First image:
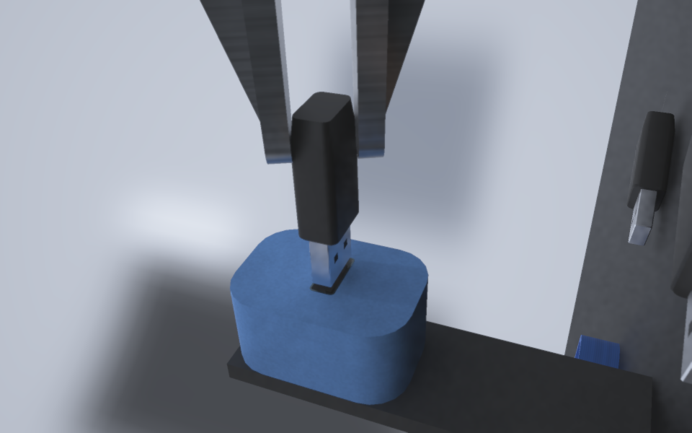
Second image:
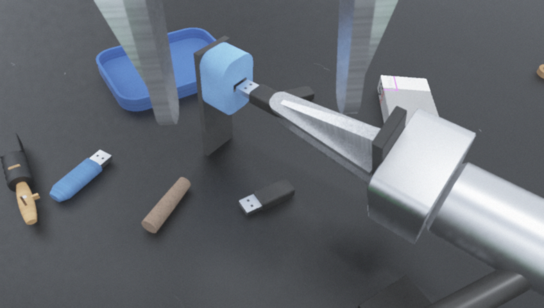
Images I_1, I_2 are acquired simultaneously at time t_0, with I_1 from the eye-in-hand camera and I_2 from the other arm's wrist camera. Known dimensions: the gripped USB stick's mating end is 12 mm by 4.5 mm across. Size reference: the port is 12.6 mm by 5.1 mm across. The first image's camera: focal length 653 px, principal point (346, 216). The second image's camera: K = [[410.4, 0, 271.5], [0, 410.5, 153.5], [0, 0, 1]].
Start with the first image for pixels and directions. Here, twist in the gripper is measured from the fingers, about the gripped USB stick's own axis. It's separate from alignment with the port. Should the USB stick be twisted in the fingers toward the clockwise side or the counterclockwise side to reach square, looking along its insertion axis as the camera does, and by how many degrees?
the counterclockwise side, 25.4 degrees
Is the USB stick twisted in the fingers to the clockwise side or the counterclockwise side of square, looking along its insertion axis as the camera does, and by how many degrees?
the clockwise side, 25.4 degrees
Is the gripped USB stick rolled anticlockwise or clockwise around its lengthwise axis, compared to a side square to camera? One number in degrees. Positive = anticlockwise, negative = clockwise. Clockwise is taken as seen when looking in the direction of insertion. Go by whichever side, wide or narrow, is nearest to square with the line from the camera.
-25.4
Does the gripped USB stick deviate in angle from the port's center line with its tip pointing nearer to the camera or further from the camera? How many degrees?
0.0°
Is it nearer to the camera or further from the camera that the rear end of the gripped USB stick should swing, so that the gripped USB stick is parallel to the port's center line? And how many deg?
0.0°
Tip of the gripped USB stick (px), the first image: (332, 269)
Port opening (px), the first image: (332, 273)
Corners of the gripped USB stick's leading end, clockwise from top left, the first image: (333, 251), (352, 255), (331, 288), (311, 283)
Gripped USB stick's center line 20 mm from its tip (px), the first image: (327, 192)
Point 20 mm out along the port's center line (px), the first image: (327, 198)
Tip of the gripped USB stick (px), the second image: (241, 85)
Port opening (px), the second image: (240, 84)
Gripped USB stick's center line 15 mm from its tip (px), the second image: (259, 94)
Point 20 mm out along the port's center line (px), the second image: (263, 96)
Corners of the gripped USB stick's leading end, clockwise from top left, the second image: (235, 87), (247, 78), (247, 84), (235, 92)
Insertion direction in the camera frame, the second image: [-0.79, -0.47, 0.40]
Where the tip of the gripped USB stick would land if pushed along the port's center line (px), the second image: (239, 84)
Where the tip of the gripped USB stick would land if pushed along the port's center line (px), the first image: (332, 274)
